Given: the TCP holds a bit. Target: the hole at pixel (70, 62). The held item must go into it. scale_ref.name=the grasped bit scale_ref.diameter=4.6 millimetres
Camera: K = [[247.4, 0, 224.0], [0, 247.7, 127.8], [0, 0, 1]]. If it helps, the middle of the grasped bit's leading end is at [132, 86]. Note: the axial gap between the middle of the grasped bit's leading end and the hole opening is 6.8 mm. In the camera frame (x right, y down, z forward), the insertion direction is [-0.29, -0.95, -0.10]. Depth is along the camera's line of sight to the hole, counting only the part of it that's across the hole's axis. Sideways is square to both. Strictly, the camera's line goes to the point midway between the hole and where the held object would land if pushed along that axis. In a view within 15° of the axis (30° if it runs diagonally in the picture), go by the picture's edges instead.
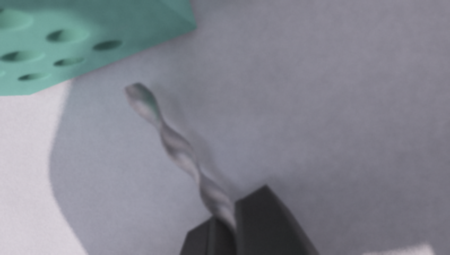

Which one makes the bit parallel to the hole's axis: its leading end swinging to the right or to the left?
right
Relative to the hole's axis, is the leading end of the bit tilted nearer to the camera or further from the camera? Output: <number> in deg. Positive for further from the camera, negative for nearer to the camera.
11
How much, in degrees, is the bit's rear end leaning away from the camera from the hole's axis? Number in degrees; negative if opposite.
-11
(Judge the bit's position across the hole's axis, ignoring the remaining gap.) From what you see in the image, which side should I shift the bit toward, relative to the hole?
The left
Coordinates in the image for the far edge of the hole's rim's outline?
[72, 65]
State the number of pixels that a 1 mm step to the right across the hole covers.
6.4
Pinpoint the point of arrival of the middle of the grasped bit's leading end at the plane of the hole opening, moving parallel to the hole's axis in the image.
[119, 50]
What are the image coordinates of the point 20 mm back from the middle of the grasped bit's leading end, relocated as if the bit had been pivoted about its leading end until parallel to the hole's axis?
[166, 187]
